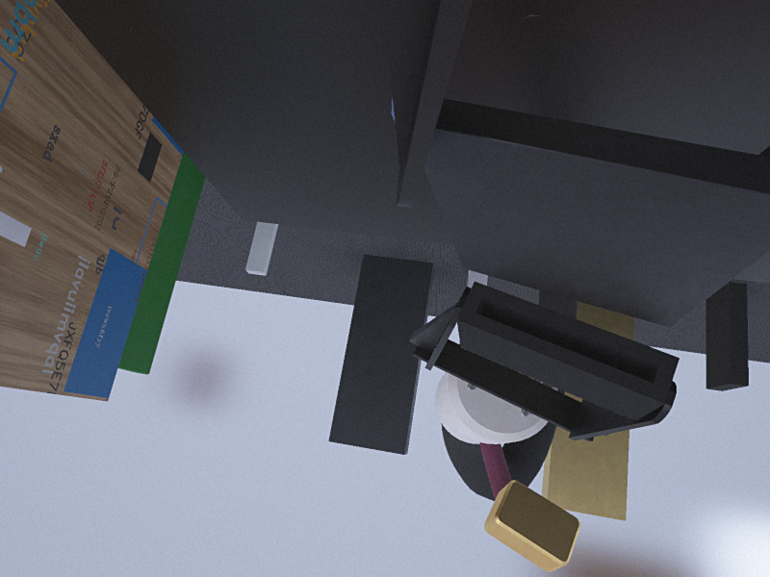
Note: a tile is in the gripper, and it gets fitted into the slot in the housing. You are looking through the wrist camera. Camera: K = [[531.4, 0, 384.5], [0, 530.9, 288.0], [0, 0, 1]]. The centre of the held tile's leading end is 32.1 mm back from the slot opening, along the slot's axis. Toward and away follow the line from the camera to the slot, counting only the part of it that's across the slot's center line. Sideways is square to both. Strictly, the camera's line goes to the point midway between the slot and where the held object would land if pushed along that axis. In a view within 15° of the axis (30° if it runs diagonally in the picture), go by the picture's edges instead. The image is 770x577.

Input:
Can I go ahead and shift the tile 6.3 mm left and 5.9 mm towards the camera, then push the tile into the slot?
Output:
No. That move goes the wrong way. Swing the tile's rear end 8° away from the camera, pivoting on its leading end. Twist it 4° clockwise, as seen from its rear end. Shift the tile 6.3 mm right and 5.9 mm towards the camera. Then guide it straight in.
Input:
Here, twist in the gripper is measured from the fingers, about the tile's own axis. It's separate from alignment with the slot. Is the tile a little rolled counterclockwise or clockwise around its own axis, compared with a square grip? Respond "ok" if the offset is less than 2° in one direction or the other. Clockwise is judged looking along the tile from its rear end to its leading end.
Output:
clockwise
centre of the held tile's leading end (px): [562, 287]
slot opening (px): [562, 337]
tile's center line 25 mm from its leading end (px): [567, 265]
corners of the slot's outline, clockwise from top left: [481, 297], [659, 365], [653, 383], [475, 312]
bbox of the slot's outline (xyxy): [475, 297, 659, 383]
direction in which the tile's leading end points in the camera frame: [0.25, 0.26, 0.93]
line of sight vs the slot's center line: 19°
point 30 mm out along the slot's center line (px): [574, 311]
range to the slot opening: 21.7 cm
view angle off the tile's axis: 16°
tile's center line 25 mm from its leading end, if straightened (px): [574, 254]
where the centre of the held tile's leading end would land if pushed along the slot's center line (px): [551, 318]
